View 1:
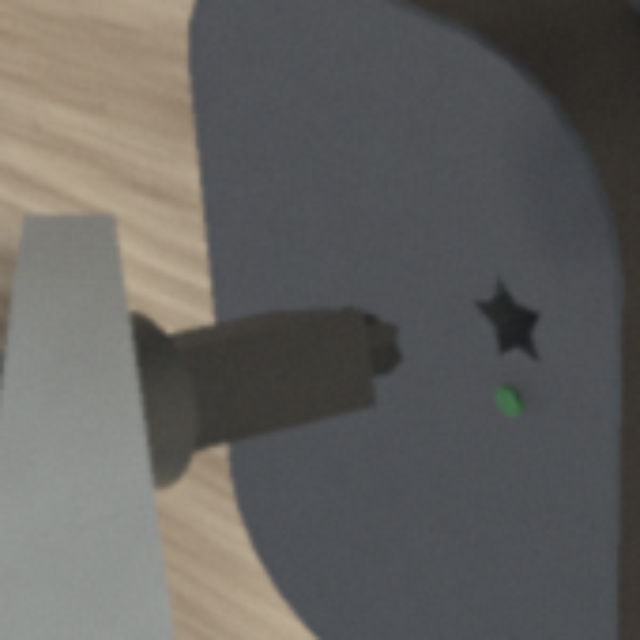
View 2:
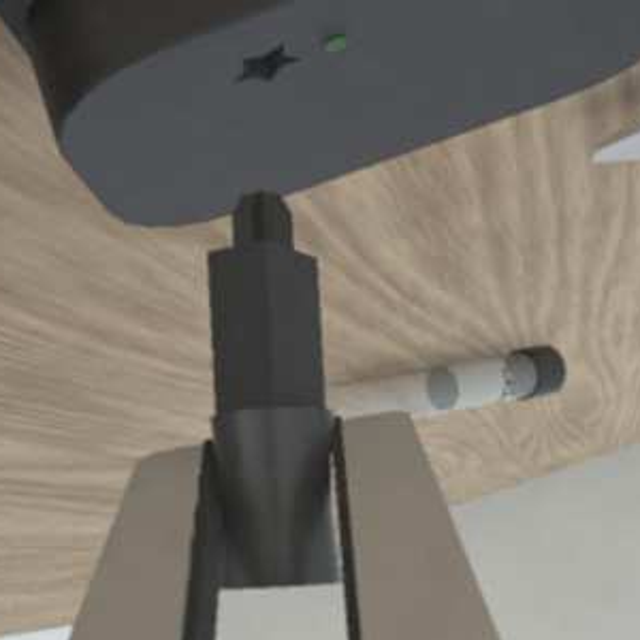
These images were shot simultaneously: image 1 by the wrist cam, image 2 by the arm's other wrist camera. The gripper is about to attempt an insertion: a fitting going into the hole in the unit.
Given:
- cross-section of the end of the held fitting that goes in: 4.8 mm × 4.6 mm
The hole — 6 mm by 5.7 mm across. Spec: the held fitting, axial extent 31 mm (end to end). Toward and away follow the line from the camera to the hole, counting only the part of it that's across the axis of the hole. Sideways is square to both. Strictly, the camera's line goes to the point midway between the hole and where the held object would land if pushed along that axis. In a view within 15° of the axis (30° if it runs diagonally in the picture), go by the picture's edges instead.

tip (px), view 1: (386, 342)
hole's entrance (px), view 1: (510, 322)
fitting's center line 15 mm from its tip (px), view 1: (178, 391)
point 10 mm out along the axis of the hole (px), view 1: (389, 392)
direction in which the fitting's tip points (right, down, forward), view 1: [0.82, -0.14, 0.55]
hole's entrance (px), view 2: (265, 65)
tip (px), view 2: (260, 196)
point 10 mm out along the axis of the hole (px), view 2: (303, 180)
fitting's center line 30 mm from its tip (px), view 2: (280, 572)
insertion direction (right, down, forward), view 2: [-0.30, -0.95, 0.10]
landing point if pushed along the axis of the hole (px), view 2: (222, 80)
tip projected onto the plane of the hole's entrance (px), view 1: (509, 272)
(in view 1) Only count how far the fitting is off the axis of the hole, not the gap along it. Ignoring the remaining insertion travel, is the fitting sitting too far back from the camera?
No.
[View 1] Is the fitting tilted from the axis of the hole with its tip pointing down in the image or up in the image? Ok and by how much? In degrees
down, 12.3°
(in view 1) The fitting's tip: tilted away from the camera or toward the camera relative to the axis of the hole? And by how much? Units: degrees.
away, 8.7°
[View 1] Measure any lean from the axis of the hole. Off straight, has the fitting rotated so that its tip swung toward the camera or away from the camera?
Away from the camera
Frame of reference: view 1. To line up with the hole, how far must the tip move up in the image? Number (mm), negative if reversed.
-2.6
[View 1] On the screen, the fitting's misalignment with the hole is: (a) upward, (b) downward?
(a) upward
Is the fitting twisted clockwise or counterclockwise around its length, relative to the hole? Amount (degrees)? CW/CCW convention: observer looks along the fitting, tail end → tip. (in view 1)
counterclockwise, 25.2°
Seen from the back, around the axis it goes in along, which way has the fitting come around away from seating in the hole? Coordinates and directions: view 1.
Counterclockwise
